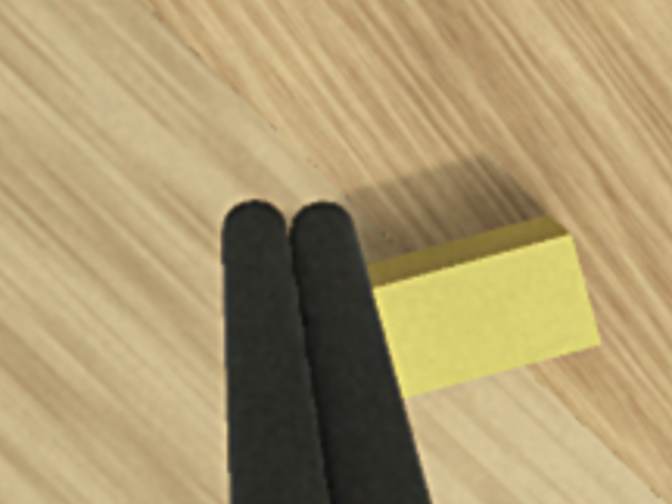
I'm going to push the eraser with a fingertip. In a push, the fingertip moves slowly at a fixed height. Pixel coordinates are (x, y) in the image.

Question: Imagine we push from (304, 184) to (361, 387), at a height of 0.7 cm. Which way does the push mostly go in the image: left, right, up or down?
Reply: down

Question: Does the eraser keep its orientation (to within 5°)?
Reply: No.
